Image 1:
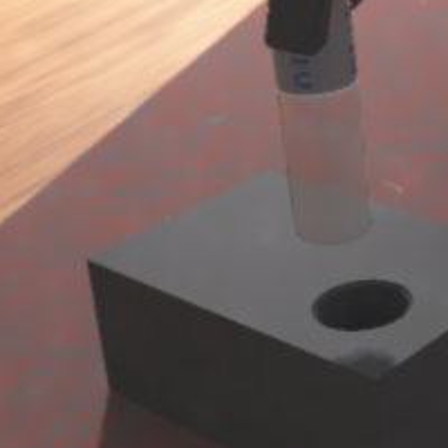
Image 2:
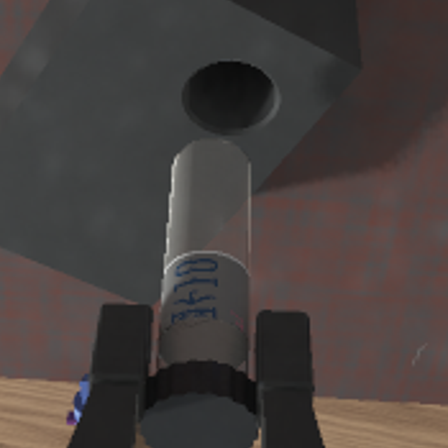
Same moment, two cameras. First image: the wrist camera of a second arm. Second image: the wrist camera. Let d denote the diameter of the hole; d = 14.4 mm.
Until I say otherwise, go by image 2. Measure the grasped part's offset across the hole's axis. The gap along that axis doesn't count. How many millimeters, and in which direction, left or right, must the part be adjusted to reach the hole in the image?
2 mm, right

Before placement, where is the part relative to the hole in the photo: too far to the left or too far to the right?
It's too far to the left.

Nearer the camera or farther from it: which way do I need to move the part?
Nearer the camera.

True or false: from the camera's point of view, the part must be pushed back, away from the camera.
False
